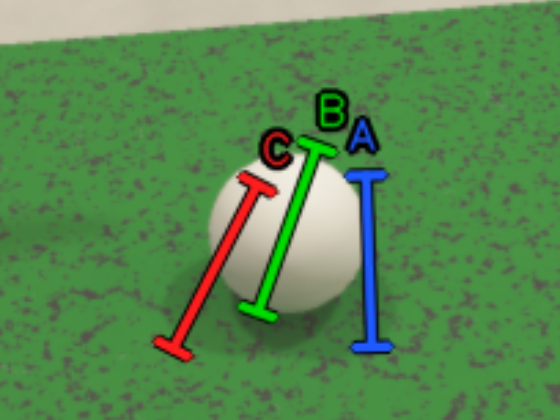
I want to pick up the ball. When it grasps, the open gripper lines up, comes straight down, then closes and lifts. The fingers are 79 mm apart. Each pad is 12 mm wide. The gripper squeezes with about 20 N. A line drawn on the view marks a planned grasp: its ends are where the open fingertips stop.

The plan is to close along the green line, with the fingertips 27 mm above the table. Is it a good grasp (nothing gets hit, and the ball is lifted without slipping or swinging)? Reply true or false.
true
